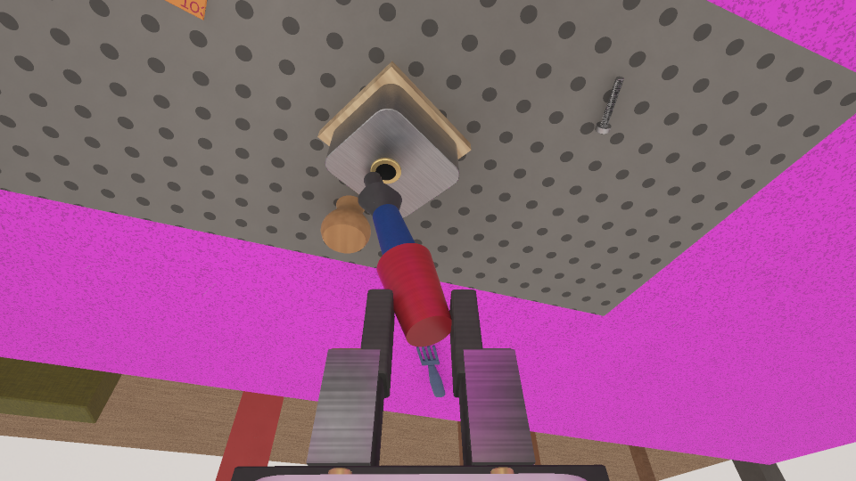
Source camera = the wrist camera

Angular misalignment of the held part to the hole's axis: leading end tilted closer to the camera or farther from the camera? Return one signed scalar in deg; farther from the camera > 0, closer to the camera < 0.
7
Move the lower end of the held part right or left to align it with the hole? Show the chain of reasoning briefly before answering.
Leading end at [372, 179], hole at [385, 172]
Gap along the axis ≈ 1.4 mm
Pushed straight in, it lands at [372, 177]
Its miss has a component of 12.5 px left
Scale that way ≈ 2.01 px/mm
Offset = 12.5 / 2.01 = 6.2 mm
Answer: right
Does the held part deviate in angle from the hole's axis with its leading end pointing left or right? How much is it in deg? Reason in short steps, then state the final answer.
Leading end at [372, 179]
50 mm back along its center line: [396, 244]
If it were straight, that would be at [361, 253]
The difference has a component of 33.5 px right
At about 2.42 px/mm, that's 33.5 / 2.42 = 13.8 mm
Its rear end leans asin(13.8 / 50) = 16° that way, so its leading end points left
Answer: 16° left
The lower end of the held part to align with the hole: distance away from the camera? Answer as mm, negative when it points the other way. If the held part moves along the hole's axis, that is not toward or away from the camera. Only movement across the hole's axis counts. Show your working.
Leading end at [372, 179], hole at [385, 172]
Gap along the axis ≈ 1.4 mm
Pushed straight in, it lands at [372, 177]
Its miss has a component of 6.9 px farther from the camera
Scale that way ≈ 1.58 px/mm
Offset = 6.9 / 1.58 = 4.4 mm
Answer: -4.4
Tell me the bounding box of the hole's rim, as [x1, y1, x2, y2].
[375, 163, 396, 180]
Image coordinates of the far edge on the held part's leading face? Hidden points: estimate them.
[371, 186]
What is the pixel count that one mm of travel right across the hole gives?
2.0
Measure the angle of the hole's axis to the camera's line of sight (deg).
38
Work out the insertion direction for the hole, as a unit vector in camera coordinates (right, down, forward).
[-0.01, -0.73, 0.68]
